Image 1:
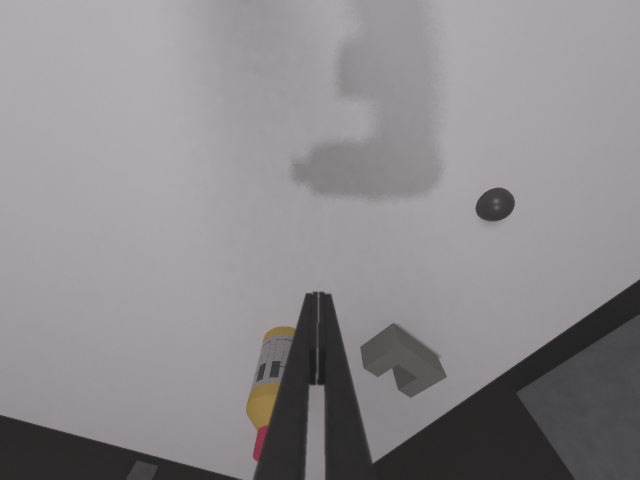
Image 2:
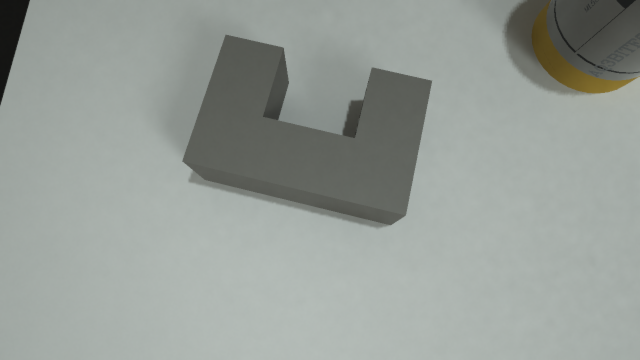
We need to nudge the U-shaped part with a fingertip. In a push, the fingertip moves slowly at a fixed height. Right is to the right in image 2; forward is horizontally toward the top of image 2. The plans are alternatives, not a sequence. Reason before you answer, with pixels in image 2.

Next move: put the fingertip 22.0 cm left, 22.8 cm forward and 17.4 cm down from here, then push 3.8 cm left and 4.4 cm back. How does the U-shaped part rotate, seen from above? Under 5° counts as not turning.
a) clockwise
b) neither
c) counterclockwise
Center of mass: [309, 141]
Path: [309, 32] to [234, 108]
Looking along the push, its line passes 4.2 cm right of the center of mass.
Pushing on the right turns it counterclockwise.
Answer: c

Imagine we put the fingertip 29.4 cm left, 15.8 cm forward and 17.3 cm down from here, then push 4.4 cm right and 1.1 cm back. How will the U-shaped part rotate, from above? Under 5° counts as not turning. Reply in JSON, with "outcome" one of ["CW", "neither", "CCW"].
Center of mass: [309, 141]
Path: [159, 154] to [246, 176]
Looking along the push, its line passes 2.3 cm right of the center of mass.
Pushing on the right turns it counterclockwise.
Answer: {"outcome": "CCW"}

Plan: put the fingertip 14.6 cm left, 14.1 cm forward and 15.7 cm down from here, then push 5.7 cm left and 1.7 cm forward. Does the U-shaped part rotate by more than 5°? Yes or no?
Center of mass: [309, 141]
Path: [471, 181] to [344, 145]
The line of the push goes through the center of mass.
That leaves almost no lever to turn it.
Answer: No

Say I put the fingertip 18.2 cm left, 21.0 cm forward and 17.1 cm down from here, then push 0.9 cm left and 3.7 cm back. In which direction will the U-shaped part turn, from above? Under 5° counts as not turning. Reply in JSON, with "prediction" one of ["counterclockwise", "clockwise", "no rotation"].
Center of mass: [309, 141]
Path: [382, 59] to [366, 126]
Looking along the push, its line passes 2.6 cm left of the center of mass.
Pushing on the left turns it clockwise.
Answer: {"prediction": "clockwise"}

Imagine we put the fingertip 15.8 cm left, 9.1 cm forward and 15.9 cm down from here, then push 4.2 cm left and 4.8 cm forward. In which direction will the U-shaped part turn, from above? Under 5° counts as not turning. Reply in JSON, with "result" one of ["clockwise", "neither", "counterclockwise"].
Center of mass: [309, 141]
Path: [453, 298] to [350, 186]
Looking along the push, its line passes 0.2 cm left of the center of mass.
The fingertip meets that side 55° from head-on, so it slides along it, and the force ends up right of the center of mass.
That turns it counterclockwise.
Answer: {"result": "counterclockwise"}

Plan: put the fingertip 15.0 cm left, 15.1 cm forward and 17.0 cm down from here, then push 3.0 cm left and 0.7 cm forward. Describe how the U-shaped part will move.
Center of mass: [309, 141]
Path: [452, 168] to [390, 153]
Looking along the push, its line passes 0.4 cm right of the center of mass.
That leaves almost no lever to turn it.
Answer: It slides along with almost no turn.

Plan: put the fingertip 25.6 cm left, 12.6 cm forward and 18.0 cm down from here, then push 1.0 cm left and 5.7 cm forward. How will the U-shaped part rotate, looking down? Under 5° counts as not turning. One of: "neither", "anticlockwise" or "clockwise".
Center of mass: [309, 141]
Path: [236, 221] to [223, 114]
Looking along the push, its line passes 4.2 cm left of the center of mass.
Pushing on the left turns it clockwise.
Answer: clockwise
